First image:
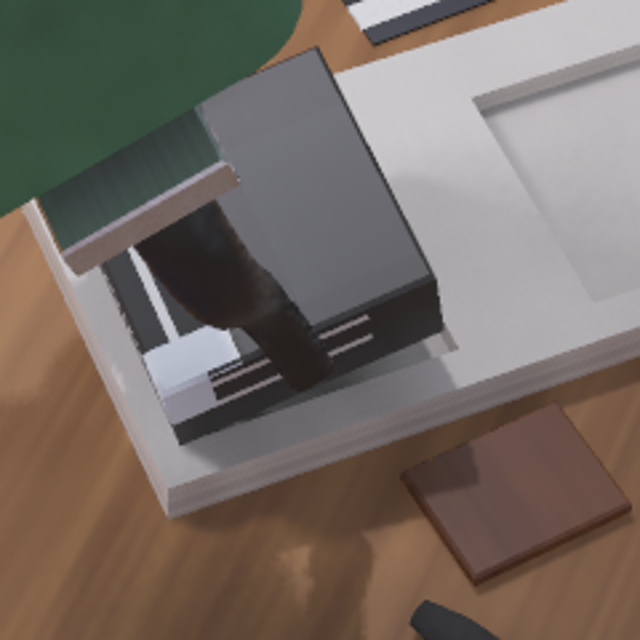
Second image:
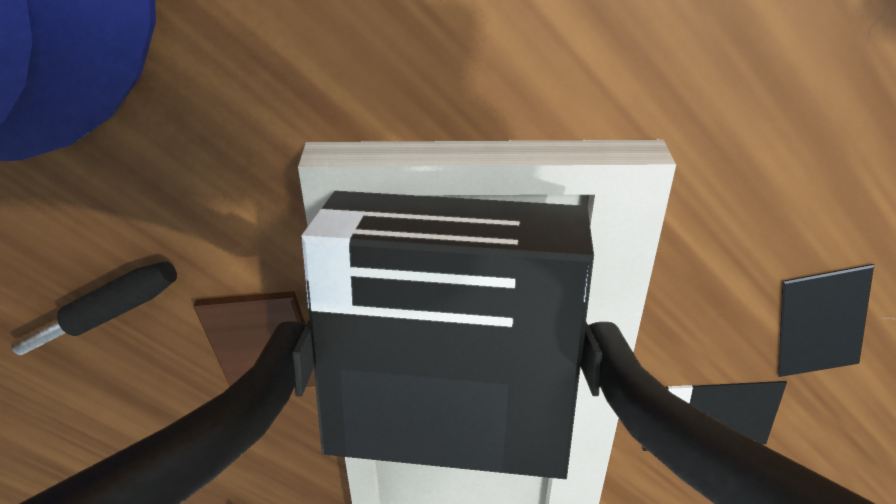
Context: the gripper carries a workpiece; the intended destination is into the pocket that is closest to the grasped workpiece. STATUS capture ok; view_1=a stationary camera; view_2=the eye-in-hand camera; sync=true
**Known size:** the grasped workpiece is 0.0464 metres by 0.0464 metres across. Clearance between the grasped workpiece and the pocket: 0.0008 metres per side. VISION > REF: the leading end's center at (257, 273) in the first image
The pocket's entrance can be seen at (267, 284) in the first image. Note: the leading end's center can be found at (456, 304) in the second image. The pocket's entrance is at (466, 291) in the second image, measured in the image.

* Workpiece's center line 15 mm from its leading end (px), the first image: (246, 233)
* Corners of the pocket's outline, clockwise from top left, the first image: (81, 222), (341, 139), (459, 349), (187, 441)
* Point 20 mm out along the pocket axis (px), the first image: (269, 211)
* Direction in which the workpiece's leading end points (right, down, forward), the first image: [0.13, 0.41, 0.90]
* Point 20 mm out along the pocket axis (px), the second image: (468, 361)
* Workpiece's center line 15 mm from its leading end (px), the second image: (447, 347)
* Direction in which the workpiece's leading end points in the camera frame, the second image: [0.13, -0.45, 0.89]
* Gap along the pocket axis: 7.4 mm
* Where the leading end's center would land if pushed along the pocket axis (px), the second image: (456, 280)
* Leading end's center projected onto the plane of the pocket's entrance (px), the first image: (256, 299)

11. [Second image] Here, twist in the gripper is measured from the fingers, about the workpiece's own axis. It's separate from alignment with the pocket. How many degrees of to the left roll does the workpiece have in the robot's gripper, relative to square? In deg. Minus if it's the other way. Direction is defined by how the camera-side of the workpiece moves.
-0.7

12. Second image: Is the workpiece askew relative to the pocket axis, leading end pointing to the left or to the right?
Right

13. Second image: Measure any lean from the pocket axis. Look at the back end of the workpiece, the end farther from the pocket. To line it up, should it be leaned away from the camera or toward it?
Away

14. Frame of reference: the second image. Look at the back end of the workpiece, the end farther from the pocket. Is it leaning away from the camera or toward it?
Toward it

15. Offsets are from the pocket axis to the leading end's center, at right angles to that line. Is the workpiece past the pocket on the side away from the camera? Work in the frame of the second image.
No

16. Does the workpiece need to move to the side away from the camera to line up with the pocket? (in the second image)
Yes

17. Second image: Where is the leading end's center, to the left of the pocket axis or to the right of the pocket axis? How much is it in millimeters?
2.0 mm left

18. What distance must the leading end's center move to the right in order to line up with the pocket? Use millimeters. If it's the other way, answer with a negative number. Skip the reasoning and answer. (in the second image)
2.0
